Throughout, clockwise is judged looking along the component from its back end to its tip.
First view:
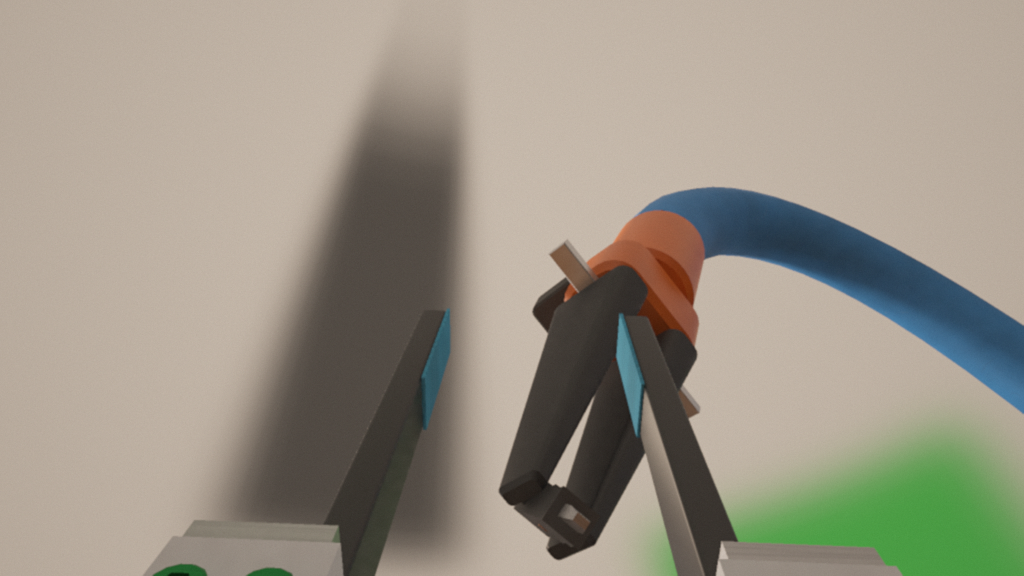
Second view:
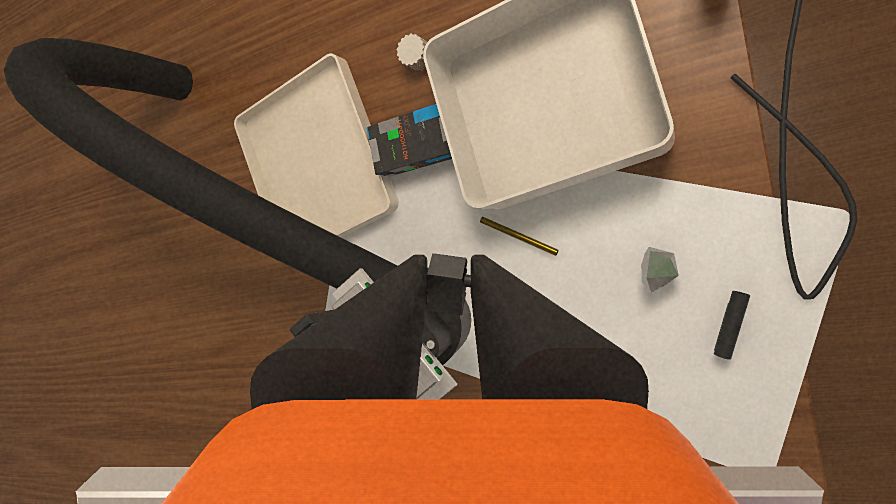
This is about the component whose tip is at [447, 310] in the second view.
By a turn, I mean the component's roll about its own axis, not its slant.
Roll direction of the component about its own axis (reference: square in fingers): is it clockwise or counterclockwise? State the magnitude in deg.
10 degrees clockwise
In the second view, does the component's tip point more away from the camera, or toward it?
Away
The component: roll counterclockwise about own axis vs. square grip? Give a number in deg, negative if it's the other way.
-10
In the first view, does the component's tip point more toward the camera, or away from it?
Toward
